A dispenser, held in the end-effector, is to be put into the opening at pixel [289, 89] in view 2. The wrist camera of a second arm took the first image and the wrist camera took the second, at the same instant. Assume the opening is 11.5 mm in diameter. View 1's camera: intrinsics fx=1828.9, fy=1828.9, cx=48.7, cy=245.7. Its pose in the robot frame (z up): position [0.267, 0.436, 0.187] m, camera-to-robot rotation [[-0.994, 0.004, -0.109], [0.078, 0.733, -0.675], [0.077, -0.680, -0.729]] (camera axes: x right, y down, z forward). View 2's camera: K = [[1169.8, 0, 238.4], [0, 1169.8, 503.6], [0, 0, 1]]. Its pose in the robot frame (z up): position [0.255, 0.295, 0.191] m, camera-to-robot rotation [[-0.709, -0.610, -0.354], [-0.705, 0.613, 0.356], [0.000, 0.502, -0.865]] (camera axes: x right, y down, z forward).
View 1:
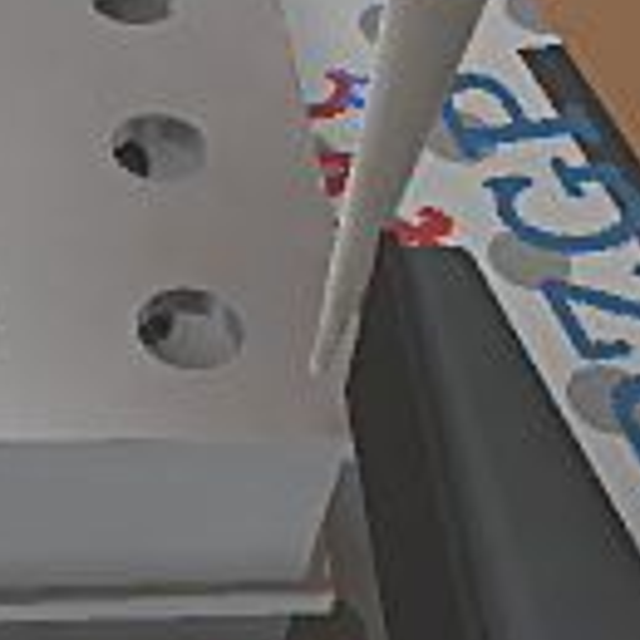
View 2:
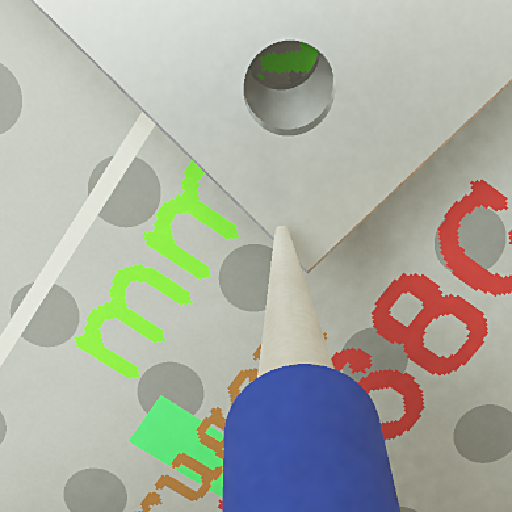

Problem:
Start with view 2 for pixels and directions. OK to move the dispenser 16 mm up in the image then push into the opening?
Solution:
Yes. It's already straight, so go ahead.
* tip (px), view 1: x=318, y=370
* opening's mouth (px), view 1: x=189, y=328
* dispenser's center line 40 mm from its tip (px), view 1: x=411, y=75
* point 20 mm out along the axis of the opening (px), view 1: x=216, y=198
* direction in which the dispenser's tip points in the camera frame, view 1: [-0.09, 0.67, 0.73]
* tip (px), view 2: x=281, y=232
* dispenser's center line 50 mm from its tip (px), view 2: x=299, y=408
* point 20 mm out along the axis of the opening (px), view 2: x=296, y=124
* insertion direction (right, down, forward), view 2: [0.00, -0.50, 0.86]
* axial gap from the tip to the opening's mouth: 7 mm
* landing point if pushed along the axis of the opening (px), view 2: x=280, y=215
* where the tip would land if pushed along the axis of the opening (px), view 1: x=305, y=415
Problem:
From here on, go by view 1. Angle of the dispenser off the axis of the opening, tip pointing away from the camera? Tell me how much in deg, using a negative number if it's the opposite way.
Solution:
0
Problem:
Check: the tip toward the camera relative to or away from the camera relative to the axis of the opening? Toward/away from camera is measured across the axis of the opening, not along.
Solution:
toward
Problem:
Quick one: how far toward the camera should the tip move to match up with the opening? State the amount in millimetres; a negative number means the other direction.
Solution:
-8
